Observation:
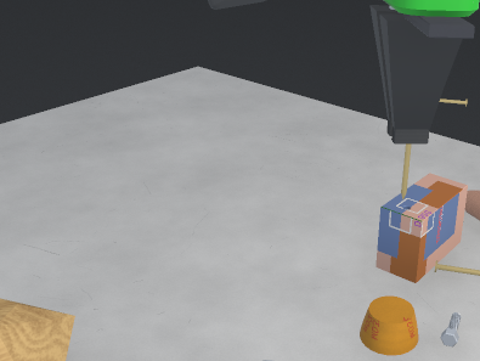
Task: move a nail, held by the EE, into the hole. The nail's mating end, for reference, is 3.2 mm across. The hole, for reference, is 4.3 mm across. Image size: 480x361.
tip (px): (403, 199)
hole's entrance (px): (406, 207)
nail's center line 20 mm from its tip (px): (406, 168)
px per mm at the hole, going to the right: 1.7
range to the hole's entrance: 41.1 cm
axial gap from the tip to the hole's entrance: 3.7 mm
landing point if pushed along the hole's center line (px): (402, 205)
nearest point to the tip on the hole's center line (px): (407, 201)
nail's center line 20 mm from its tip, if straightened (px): (406, 168)
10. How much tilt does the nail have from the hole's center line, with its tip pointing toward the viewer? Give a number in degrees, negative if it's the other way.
-2
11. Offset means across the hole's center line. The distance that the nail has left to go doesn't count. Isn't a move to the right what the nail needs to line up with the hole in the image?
Yes
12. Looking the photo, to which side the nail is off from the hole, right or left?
Left
